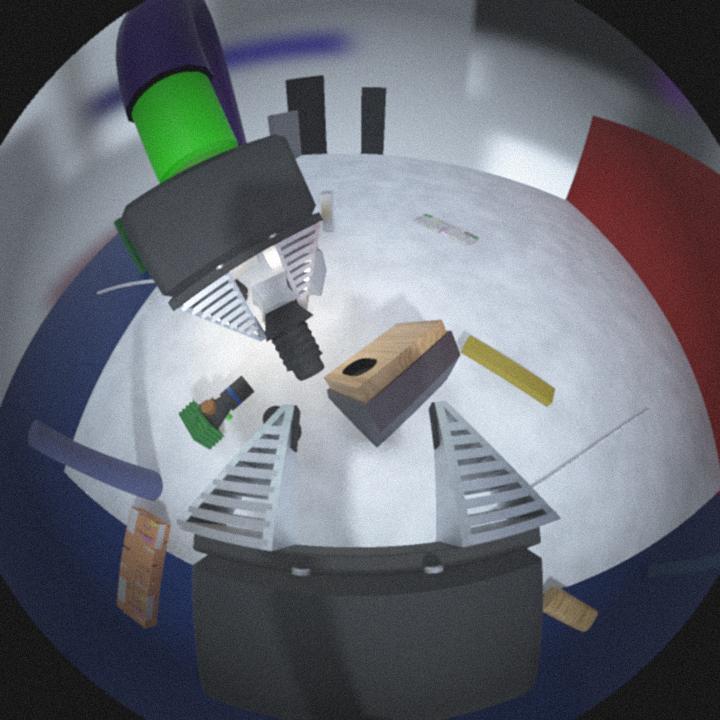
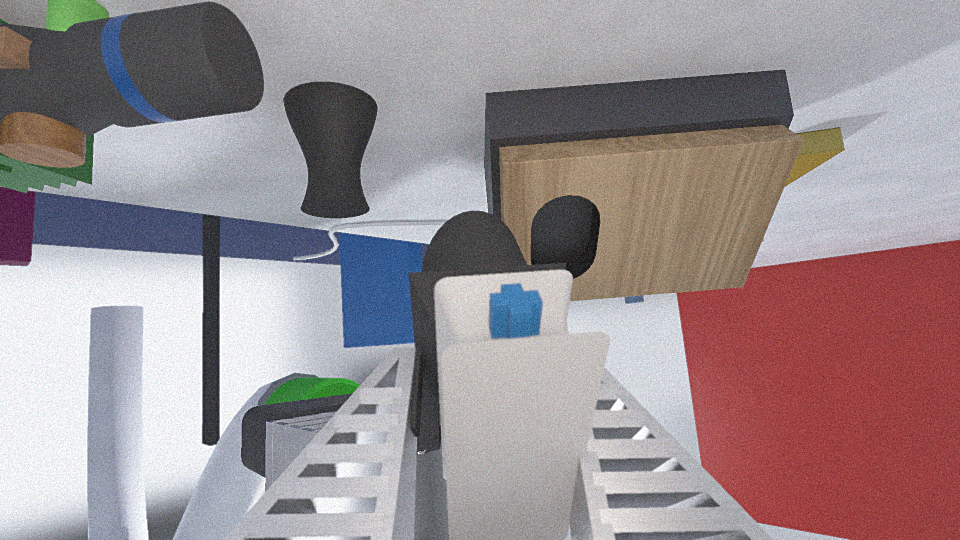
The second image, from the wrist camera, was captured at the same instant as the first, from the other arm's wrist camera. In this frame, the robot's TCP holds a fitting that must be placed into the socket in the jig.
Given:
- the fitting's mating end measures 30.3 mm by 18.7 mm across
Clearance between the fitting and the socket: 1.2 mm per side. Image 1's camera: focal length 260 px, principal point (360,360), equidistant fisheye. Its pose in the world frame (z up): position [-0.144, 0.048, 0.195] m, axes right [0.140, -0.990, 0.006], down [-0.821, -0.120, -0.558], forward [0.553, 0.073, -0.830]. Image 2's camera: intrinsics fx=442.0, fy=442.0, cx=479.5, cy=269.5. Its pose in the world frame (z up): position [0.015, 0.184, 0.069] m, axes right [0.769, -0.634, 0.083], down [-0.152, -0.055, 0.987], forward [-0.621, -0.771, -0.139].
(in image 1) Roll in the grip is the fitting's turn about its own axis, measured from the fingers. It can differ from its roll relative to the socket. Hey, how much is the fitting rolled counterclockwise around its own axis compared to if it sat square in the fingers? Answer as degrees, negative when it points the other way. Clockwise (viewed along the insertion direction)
-2.4
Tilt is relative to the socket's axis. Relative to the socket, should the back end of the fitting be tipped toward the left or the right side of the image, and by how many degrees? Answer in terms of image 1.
Toward the left side, 3.2 degrees
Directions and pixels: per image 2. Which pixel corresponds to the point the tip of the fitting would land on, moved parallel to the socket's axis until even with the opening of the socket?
(466,234)
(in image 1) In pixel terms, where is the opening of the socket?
(359,366)
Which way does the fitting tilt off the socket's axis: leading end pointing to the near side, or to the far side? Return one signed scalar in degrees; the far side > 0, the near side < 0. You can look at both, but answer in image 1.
-7.6
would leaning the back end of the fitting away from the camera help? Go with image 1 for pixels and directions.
no
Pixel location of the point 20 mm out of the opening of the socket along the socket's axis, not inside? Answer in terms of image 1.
(345,342)
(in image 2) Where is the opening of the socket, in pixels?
(564,241)
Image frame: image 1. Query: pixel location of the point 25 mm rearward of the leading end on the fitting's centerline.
(292,339)
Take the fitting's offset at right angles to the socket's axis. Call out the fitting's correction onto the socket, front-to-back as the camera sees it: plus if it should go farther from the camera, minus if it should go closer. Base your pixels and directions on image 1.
+3.7 mm
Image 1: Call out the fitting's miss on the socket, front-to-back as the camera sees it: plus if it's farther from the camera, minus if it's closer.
-3.7 mm
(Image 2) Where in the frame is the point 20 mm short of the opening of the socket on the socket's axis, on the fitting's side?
(579,283)
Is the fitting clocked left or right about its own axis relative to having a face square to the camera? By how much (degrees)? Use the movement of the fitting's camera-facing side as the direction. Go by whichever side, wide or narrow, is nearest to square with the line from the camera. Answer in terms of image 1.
8.3 degrees right
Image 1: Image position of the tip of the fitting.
(310,373)
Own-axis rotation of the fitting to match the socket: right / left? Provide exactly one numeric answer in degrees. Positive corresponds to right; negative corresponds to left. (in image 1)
4.9
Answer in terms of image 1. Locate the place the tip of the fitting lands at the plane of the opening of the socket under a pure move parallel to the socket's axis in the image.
(321,391)
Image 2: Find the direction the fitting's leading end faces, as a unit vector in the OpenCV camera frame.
[-0.15, -0.52, 0.84]
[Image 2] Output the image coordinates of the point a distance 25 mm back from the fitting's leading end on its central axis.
(482,319)
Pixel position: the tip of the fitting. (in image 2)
(468,264)
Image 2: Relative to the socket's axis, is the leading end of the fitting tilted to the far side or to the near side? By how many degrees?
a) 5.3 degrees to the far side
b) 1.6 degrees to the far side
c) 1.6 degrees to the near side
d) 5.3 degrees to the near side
a
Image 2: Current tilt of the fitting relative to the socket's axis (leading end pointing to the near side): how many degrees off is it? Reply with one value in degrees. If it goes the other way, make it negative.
-5.3
